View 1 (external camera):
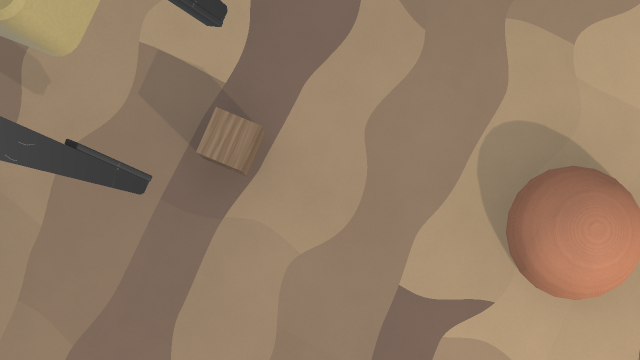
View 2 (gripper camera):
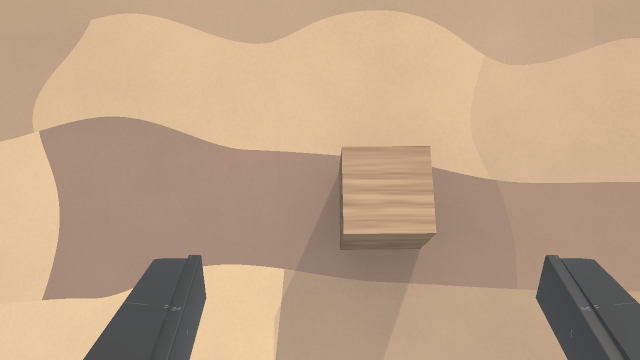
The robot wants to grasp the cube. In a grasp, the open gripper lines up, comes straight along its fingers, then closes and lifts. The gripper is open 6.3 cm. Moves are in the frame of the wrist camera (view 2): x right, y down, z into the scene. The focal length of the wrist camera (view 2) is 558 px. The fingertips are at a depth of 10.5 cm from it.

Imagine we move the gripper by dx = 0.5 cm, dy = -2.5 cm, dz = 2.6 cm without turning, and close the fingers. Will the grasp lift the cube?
Yes.
